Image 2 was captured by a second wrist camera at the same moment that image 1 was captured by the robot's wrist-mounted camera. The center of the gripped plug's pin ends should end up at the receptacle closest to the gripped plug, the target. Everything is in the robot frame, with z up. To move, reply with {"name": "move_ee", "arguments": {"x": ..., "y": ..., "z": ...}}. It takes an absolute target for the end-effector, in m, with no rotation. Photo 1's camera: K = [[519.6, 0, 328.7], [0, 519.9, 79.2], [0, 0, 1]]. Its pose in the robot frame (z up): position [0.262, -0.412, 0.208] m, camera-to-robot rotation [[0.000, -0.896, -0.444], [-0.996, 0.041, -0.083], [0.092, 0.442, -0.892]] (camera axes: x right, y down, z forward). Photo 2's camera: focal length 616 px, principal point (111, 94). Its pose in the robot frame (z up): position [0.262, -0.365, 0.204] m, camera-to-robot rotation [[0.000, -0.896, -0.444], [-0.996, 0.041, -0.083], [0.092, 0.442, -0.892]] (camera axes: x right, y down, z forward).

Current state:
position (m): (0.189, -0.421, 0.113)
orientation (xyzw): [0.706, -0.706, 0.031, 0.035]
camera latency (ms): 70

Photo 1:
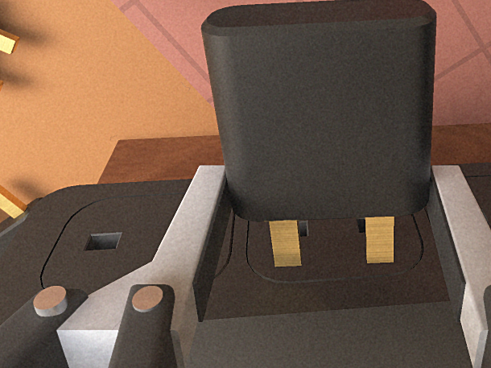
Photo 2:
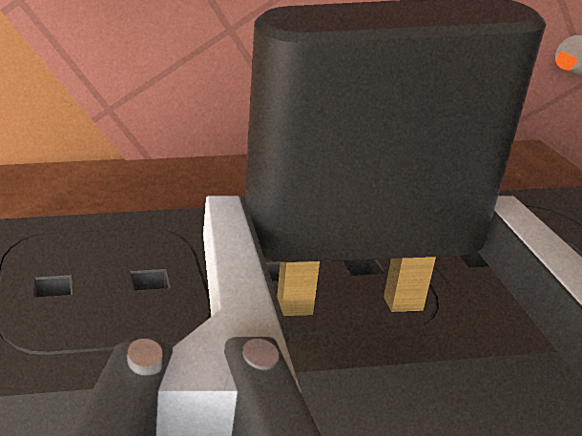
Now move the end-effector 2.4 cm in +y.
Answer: {"name": "move_ee", "arguments": {"x": 0.189, "y": -0.397, "z": 0.113}}
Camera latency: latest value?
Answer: 70 ms
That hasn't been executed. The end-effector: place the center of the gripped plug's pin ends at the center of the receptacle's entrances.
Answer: {"name": "move_ee", "arguments": {"x": 0.184, "y": -0.422, "z": 0.096}}
